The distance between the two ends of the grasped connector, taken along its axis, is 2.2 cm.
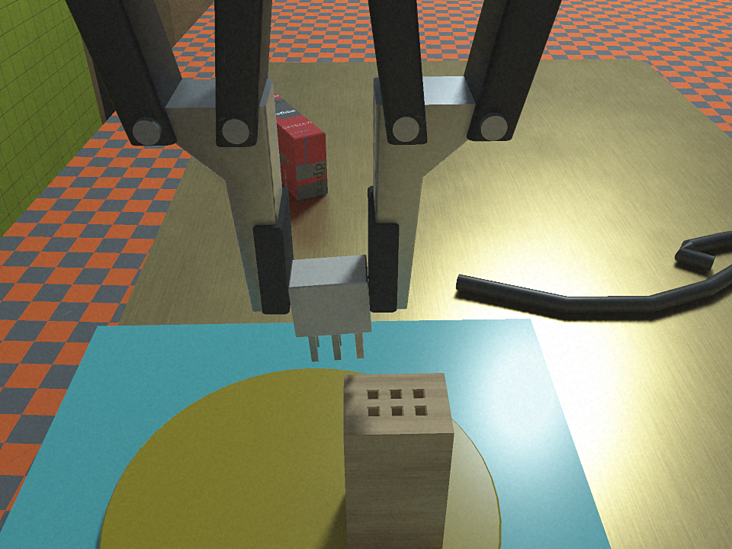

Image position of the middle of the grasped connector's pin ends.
(338, 350)
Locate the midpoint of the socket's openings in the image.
(396, 402)
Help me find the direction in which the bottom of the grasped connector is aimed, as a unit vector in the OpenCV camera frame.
[0.07, 0.84, 0.54]
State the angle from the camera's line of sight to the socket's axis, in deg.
44.2 deg
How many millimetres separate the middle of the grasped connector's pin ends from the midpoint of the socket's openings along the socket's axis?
5.2 mm
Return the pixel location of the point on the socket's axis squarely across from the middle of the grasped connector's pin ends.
(396, 385)
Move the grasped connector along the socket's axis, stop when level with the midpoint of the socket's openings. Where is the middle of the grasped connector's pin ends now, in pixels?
(338, 367)
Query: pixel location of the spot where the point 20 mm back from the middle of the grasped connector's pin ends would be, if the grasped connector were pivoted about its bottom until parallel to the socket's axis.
(335, 279)
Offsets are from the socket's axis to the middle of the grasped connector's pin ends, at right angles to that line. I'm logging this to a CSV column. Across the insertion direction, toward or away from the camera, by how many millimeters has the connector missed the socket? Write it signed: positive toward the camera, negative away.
-11.2
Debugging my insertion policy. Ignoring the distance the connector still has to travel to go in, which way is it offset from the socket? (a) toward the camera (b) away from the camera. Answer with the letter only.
b
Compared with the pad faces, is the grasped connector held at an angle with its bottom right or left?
Right
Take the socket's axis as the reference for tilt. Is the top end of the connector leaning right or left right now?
Left
